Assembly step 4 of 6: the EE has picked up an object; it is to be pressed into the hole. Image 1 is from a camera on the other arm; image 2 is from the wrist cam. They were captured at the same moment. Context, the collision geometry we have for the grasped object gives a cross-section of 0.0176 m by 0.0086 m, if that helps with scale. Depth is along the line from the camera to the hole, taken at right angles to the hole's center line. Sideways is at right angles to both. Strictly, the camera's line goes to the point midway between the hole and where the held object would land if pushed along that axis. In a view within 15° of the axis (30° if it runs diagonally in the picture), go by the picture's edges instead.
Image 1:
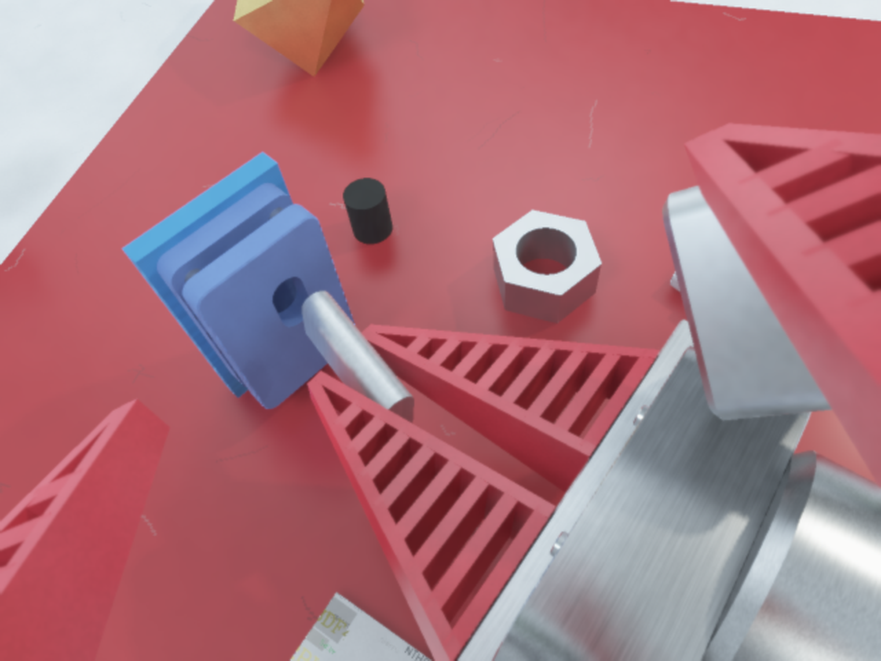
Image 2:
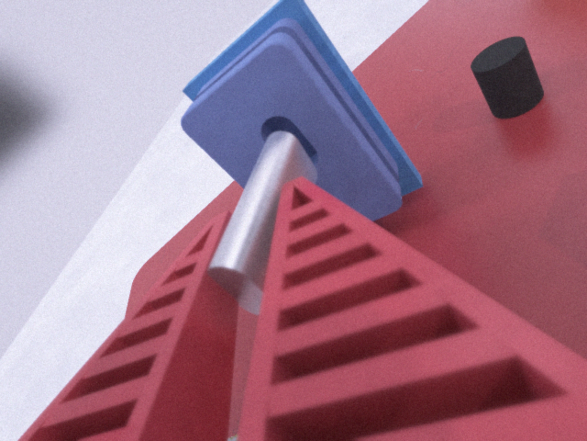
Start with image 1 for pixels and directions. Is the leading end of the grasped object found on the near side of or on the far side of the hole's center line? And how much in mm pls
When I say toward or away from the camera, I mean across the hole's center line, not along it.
Far side, 0.6 mm

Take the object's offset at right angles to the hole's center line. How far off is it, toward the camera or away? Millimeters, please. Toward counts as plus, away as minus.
-0.6 mm

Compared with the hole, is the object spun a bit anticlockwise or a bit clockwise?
clockwise

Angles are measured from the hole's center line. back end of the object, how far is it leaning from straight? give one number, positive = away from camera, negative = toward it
-2°

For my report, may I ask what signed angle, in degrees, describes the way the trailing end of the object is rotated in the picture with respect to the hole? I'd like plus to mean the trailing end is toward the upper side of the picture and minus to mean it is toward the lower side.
-9°

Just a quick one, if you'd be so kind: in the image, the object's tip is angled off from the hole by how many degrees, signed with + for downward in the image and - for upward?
-9°
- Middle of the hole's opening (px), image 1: (292, 302)
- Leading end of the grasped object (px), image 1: (317, 314)
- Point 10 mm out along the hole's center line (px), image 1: (315, 323)
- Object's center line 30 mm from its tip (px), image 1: (379, 393)
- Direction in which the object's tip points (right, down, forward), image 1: [-0.59, -0.66, 0.46]
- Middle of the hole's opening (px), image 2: (290, 145)
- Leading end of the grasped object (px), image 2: (292, 159)
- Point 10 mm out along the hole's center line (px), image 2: (285, 167)
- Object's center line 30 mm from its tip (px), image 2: (257, 255)
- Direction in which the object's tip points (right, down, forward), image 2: [0.23, -0.75, 0.62]
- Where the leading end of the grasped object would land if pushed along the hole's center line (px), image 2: (296, 141)
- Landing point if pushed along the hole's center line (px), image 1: (298, 297)

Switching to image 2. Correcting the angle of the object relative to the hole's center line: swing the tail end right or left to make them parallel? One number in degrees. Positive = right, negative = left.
5

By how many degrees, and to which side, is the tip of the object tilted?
5° to the right

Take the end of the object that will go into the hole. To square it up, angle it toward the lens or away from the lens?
Away from the lens

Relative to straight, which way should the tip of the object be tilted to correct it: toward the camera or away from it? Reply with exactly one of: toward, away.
away
